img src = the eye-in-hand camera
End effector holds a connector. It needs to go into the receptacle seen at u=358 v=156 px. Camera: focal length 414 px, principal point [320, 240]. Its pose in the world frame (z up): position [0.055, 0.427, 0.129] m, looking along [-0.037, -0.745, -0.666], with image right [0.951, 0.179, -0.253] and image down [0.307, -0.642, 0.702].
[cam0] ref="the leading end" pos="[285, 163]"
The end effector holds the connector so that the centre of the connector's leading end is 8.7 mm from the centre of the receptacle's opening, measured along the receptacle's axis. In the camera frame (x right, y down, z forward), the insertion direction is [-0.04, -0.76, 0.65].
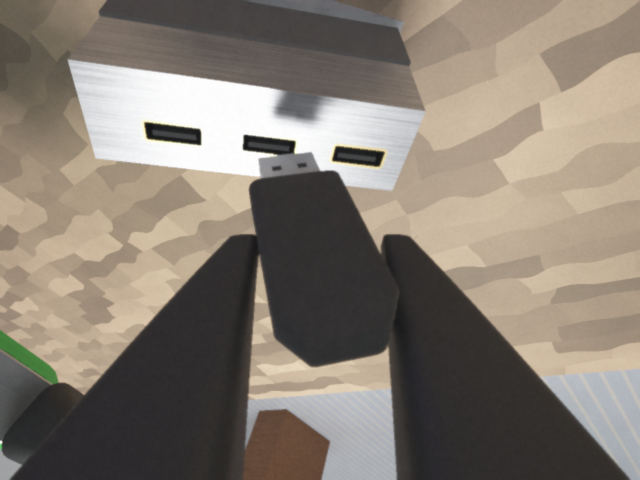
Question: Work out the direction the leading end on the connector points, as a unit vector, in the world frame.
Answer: [-0.43, -0.20, -0.88]
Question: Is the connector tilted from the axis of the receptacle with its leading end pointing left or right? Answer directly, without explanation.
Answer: left
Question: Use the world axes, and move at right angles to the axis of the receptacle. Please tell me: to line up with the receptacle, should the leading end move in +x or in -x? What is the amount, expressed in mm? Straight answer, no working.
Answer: +x, 17.1 mm
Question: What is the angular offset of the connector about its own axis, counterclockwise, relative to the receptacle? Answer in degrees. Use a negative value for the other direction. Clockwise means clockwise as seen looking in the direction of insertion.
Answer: 9
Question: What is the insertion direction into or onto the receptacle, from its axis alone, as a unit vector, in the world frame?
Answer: [-0.30, 0.00, -0.96]
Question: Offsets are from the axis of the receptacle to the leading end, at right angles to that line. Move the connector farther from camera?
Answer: Yes
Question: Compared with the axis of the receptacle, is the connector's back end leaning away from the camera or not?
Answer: no
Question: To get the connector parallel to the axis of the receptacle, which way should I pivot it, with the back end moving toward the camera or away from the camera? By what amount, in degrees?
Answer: away, 9°
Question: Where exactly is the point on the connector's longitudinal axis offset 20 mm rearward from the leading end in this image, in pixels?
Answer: [303, 216]
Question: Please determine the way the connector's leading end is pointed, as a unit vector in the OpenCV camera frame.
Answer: [-0.23, -0.62, 0.75]
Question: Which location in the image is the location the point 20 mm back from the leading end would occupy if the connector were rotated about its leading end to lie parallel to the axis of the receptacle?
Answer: [284, 231]
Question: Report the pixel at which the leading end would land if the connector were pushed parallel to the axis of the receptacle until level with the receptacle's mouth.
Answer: [286, 139]
